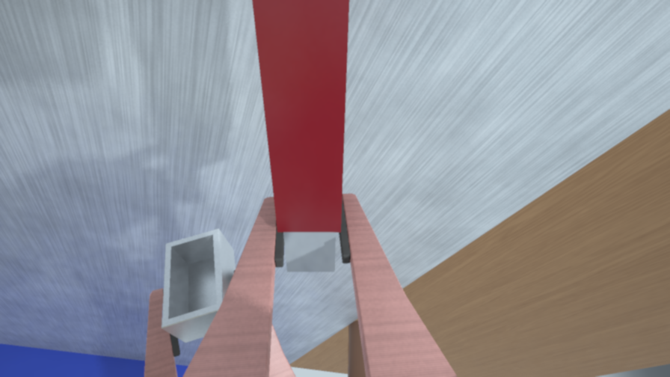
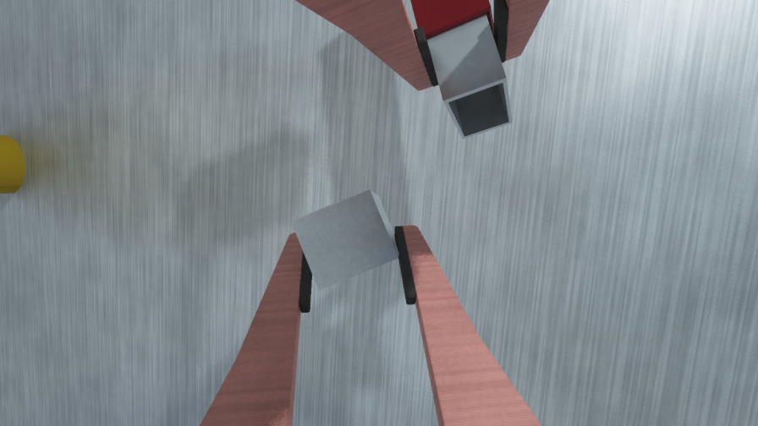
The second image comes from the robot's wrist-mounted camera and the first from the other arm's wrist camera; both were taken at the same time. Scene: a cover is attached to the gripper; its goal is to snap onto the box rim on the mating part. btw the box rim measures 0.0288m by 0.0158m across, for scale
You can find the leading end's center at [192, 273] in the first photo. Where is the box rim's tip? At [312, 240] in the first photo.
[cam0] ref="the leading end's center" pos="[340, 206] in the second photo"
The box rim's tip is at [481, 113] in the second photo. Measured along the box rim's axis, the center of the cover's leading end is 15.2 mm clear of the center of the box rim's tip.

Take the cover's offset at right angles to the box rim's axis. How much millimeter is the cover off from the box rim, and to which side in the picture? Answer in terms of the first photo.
44.9 mm to the left
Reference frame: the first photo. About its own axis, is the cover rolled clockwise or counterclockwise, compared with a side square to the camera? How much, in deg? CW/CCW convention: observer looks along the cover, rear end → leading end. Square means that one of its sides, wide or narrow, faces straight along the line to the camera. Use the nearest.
Counterclockwise, 35 degrees
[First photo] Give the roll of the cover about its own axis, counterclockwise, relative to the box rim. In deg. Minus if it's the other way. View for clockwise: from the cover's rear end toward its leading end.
-15
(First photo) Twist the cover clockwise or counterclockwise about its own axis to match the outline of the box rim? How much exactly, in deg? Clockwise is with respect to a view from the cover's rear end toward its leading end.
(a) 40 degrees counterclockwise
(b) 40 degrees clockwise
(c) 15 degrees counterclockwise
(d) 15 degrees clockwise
c
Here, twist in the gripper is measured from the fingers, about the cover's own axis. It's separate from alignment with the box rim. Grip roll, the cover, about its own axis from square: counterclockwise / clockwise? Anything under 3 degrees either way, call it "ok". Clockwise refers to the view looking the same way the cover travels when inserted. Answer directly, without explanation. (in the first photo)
Counterclockwise
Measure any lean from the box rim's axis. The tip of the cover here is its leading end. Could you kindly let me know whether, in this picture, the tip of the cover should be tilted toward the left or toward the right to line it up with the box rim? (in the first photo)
The tip should be tilted toward the right.
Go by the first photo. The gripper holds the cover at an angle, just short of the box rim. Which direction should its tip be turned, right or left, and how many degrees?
Right, 11 degrees
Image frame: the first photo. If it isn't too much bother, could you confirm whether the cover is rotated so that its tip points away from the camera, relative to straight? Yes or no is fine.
No
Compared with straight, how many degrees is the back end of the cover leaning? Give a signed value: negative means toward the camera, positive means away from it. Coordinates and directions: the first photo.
+13°
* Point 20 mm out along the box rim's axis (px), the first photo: [313, 276]
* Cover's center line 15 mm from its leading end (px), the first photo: [207, 288]
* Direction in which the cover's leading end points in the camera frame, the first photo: [-0.10, -0.63, -0.77]
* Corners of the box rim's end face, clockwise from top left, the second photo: [443, 100], [506, 77], [512, 123], [462, 139]
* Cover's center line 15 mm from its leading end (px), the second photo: [359, 251]
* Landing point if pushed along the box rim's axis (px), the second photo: [333, 160]
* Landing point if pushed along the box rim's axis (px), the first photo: [182, 245]
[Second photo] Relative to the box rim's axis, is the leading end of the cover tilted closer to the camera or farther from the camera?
Closer
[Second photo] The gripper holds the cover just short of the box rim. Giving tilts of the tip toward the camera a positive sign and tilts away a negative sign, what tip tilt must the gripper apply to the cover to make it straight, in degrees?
-14°
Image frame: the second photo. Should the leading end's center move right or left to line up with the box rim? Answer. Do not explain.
Right
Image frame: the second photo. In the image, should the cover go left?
No
